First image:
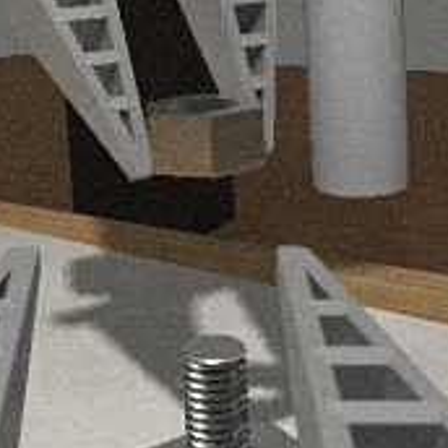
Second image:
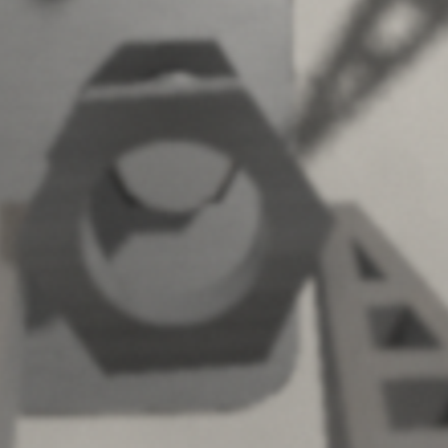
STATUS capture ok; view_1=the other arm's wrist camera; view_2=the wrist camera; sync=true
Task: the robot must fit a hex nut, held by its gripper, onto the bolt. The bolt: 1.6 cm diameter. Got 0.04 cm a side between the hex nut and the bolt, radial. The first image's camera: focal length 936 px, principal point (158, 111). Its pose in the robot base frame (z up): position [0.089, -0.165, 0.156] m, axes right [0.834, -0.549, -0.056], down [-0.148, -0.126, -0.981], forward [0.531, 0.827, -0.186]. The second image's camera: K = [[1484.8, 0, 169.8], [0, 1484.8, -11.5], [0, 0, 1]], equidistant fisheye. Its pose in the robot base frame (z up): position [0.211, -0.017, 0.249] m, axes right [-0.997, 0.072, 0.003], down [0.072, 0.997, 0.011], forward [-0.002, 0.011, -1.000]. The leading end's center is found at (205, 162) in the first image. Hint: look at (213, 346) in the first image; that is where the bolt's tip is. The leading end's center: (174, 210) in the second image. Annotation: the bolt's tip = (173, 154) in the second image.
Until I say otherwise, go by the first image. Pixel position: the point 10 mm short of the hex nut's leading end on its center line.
(203, 120)
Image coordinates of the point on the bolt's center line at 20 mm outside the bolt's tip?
(209, 268)
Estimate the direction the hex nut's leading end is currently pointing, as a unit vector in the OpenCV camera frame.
[0.05, 0.98, 0.19]
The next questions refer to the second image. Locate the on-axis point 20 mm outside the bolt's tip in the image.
(174, 175)
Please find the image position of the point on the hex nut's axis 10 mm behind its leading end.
(174, 227)
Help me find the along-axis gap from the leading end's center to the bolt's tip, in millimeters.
45.8
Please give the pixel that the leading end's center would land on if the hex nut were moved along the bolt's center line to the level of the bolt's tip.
(172, 154)
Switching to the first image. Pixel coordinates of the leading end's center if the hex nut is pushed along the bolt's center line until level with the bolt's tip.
(214, 346)
